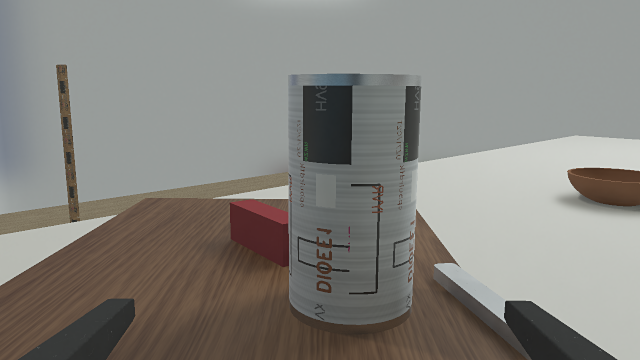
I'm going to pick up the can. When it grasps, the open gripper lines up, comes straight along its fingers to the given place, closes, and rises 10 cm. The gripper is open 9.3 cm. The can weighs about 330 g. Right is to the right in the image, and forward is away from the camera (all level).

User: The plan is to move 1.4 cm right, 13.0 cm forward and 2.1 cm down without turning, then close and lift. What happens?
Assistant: It's held firmly, and lifts cleanly.

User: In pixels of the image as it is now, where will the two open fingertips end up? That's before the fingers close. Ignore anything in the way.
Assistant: [257, 235] and [436, 236]

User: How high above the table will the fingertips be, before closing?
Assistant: 4.0 cm

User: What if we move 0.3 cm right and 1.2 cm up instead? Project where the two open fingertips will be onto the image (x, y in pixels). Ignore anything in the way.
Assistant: [144, 262] and [520, 265]

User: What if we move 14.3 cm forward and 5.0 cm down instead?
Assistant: [235, 278] and [402, 279]

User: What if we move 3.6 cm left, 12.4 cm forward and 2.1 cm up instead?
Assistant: [152, 156] and [341, 157]
